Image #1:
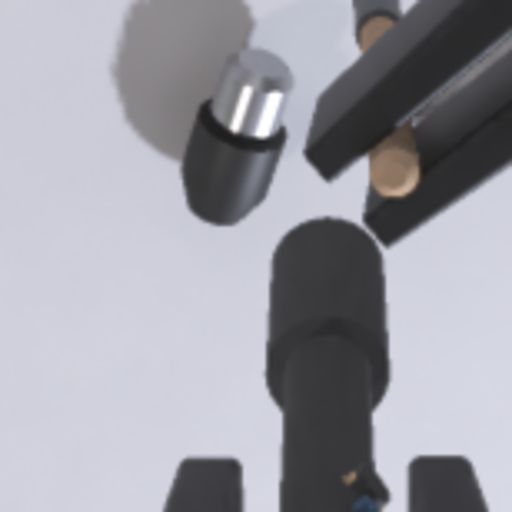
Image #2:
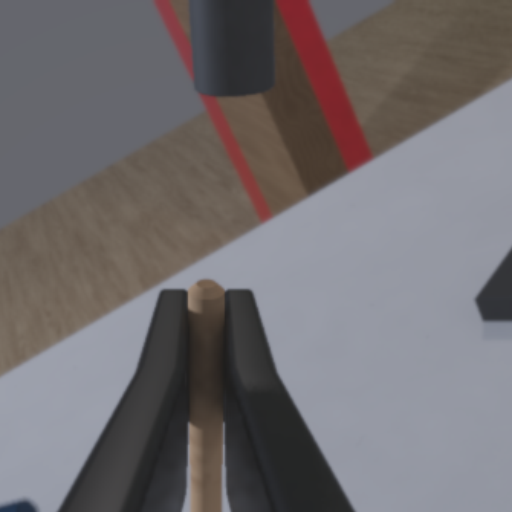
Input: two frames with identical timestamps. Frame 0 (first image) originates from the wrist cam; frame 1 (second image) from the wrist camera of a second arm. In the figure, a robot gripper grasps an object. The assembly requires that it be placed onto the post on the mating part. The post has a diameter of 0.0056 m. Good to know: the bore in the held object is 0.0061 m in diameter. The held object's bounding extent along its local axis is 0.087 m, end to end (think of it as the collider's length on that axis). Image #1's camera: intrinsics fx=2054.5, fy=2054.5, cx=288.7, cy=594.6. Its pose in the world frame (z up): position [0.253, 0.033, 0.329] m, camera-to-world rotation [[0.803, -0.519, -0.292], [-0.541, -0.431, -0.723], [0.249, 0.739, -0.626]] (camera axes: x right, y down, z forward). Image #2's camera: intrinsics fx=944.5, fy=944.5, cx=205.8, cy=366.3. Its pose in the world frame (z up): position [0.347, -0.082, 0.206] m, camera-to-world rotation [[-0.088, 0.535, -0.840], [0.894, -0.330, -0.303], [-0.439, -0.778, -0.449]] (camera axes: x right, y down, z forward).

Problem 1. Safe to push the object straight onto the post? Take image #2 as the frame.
Not yet. Tilt the object's rear end 3° right and 3° to the near side, pivoting on its leading end. Shift the object 3.9 mm left and 6.6 mm to the near side. Then push it straight on.
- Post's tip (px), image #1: (394, 176)
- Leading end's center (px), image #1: (327, 269)
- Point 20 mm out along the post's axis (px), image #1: (400, 232)
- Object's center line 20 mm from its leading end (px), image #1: (327, 356)
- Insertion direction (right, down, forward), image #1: [0.01, -0.47, 0.88]
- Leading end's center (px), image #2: (234, 87)
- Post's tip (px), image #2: (206, 283)
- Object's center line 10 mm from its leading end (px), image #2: (231, 13)
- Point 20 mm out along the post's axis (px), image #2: (206, 156)
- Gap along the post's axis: 27.8 mm
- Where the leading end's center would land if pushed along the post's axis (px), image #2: (231, 264)
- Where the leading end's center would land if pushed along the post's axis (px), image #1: (327, 187)
